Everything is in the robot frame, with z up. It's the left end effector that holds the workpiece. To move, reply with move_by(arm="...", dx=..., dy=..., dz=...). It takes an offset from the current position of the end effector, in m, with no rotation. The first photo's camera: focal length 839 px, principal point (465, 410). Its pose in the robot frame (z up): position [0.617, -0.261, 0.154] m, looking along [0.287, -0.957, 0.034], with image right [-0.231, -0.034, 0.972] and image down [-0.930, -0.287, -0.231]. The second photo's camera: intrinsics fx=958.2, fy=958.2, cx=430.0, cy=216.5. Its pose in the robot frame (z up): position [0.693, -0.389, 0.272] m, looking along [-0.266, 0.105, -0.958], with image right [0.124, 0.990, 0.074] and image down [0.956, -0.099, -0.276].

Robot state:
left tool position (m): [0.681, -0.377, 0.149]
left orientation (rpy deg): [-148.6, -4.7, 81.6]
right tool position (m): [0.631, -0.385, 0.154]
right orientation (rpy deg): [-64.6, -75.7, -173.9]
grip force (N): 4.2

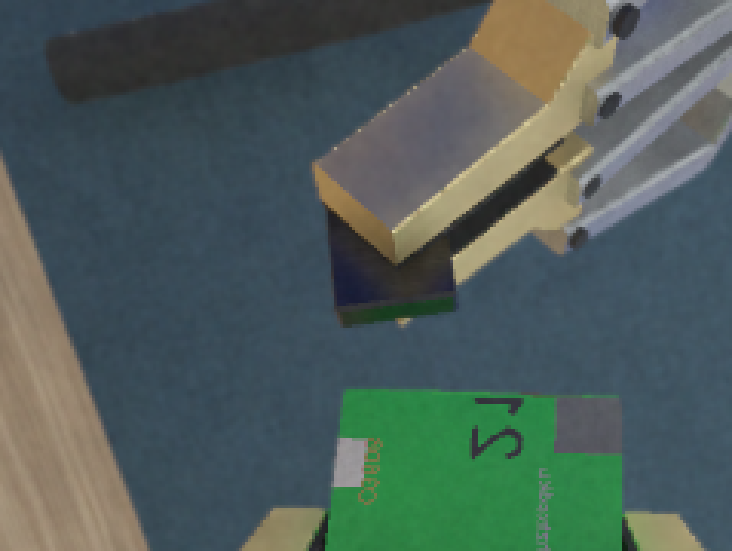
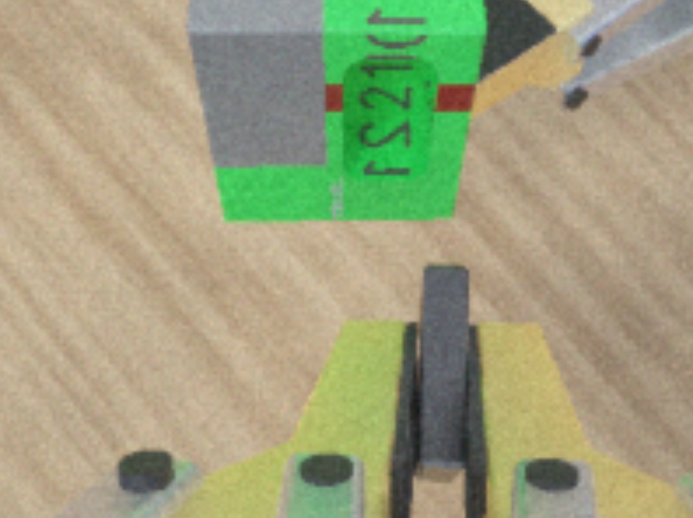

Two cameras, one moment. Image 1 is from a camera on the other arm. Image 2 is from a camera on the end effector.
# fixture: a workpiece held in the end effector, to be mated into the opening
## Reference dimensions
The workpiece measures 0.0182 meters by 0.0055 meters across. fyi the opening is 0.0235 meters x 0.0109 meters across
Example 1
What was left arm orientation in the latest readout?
[-148.6, -4.7, 81.6]

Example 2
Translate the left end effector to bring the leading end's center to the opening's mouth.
move_by(arm="left", dx=-0.018, dy=-0.005, dz=0.012)
